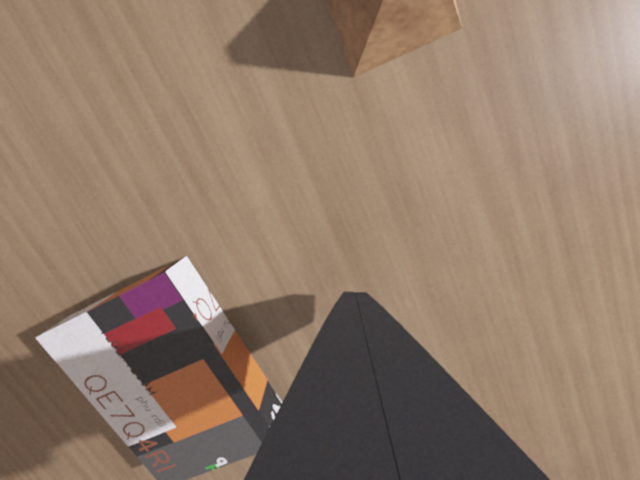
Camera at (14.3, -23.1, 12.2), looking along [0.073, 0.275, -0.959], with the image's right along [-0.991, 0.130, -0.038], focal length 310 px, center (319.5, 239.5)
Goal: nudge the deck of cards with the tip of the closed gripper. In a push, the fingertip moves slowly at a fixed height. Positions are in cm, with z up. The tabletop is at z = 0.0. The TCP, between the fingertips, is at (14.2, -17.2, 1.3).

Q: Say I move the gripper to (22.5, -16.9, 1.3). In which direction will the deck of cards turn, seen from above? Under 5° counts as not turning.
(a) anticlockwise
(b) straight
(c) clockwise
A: a
